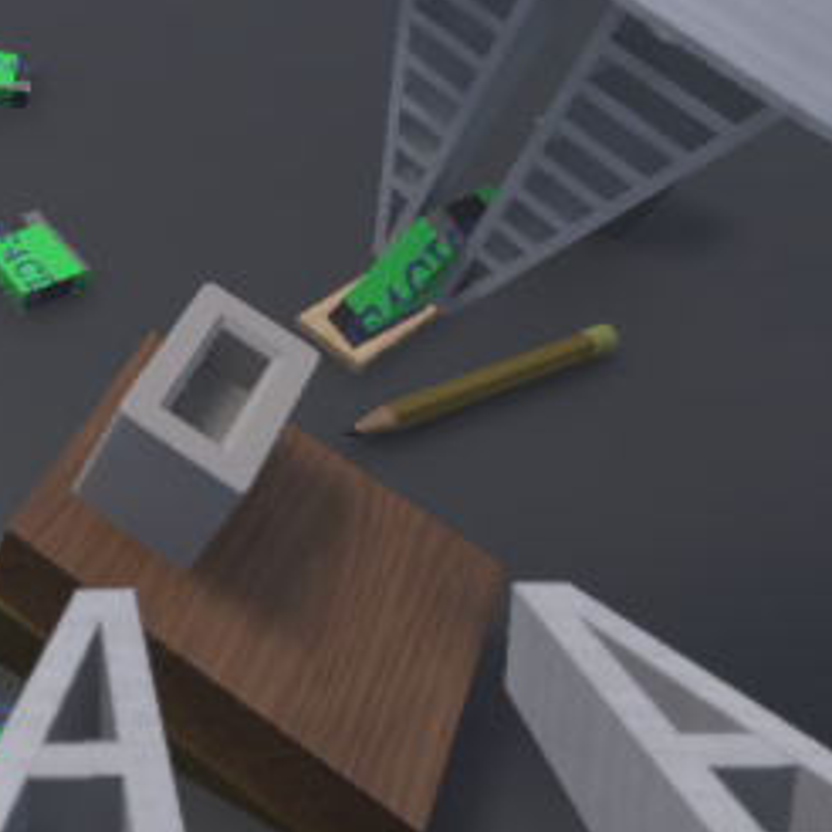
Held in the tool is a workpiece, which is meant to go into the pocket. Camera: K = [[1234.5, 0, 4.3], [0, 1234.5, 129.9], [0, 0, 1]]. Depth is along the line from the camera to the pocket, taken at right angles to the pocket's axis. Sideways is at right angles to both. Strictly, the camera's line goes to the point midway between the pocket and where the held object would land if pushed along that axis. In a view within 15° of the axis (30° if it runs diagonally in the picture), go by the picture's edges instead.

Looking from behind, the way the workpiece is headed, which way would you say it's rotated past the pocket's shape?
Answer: Clockwise.
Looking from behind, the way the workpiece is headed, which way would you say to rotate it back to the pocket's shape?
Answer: Counterclockwise.
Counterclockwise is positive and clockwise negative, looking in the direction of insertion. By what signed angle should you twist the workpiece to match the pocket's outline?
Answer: +21°
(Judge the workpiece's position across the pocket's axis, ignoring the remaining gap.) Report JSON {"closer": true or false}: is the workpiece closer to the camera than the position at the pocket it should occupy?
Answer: {"closer": false}
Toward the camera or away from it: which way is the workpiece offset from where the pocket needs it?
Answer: Away
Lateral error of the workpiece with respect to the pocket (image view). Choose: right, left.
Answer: Right
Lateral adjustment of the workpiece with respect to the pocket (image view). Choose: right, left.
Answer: Left
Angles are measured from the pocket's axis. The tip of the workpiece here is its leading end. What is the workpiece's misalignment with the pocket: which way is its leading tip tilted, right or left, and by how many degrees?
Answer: Left, 6 degrees
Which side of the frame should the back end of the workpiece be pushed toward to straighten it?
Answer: Left
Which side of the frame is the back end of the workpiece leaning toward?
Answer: Right
